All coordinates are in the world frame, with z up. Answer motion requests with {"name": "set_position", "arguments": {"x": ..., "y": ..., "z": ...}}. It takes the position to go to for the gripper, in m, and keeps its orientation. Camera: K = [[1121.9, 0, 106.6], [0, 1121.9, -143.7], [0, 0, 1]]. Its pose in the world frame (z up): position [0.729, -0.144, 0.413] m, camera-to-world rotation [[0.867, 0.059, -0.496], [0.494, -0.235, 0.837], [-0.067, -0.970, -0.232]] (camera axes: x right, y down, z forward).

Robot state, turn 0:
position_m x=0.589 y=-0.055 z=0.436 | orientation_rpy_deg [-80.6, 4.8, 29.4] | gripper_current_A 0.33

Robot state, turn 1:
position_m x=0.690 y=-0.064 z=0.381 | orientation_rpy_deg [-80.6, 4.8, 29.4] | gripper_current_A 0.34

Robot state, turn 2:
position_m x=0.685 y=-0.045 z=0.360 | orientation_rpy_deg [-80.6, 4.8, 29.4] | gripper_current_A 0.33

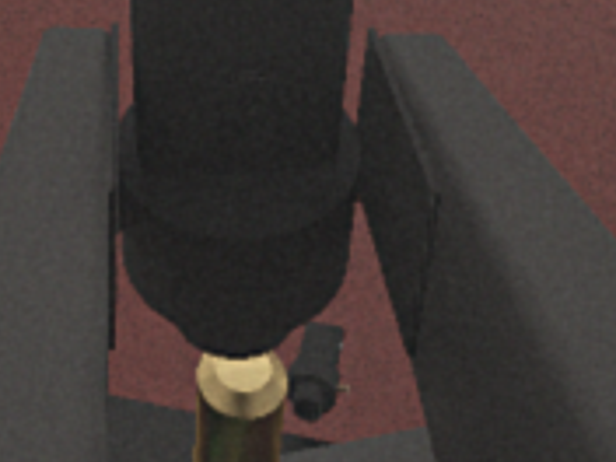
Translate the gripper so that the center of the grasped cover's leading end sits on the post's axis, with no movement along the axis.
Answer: {"name": "set_position", "arguments": {"x": 0.687, "y": -0.045, "z": 0.360}}
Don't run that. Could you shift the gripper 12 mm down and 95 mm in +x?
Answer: {"name": "set_position", "arguments": {"x": 0.780, "y": -0.045, "z": 0.348}}
